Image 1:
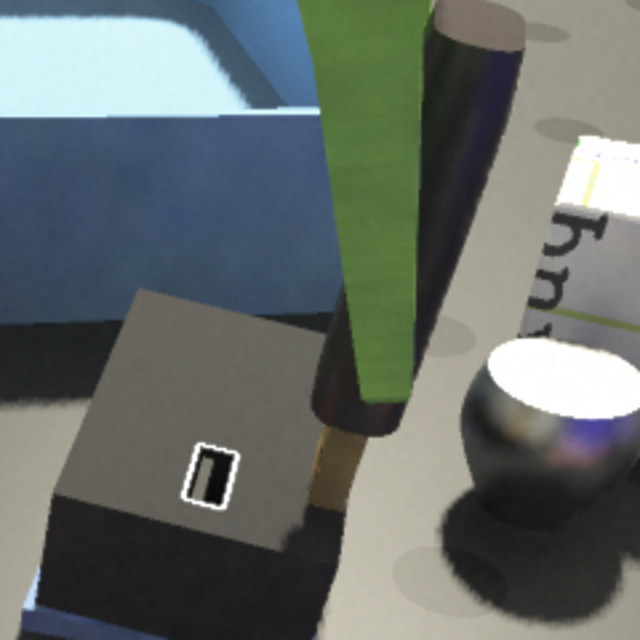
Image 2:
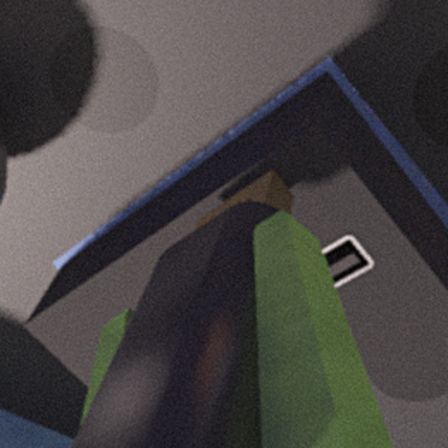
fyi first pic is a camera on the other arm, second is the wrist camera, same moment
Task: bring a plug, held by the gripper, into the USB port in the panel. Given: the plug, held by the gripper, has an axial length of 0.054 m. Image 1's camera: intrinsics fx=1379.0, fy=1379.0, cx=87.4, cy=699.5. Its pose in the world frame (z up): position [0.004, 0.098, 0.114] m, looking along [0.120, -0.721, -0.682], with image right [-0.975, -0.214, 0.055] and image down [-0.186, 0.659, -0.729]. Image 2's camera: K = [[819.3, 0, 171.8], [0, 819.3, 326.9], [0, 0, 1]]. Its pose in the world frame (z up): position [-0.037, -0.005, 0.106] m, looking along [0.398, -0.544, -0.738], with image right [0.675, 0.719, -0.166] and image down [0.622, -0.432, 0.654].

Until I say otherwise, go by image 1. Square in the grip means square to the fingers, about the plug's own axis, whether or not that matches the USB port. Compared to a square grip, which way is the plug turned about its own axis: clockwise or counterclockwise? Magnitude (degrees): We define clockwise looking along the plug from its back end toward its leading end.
0°

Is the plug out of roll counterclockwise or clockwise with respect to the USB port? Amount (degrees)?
0°

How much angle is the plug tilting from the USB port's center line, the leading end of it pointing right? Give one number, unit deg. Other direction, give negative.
0

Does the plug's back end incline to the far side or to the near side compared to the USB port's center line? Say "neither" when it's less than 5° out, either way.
neither

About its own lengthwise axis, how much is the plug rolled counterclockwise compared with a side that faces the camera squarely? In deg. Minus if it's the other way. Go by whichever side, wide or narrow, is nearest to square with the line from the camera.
5
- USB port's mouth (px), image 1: (210, 475)
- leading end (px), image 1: (328, 481)
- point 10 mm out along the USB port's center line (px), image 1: (228, 406)
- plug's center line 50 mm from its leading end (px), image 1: (467, 60)
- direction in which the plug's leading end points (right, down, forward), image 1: [-0.15, 0.71, 0.69]
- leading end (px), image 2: (245, 208)
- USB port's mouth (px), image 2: (321, 273)
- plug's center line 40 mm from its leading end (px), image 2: (169, 433)
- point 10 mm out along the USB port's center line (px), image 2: (313, 318)
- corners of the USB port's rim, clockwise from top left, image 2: (273, 282), (349, 237), (371, 264), (294, 306)
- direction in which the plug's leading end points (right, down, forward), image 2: [0.23, -0.59, 0.77]
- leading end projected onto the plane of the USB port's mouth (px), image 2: (249, 197)
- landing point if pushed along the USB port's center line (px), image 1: (322, 500)

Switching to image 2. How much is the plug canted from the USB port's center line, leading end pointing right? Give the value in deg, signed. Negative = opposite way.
0
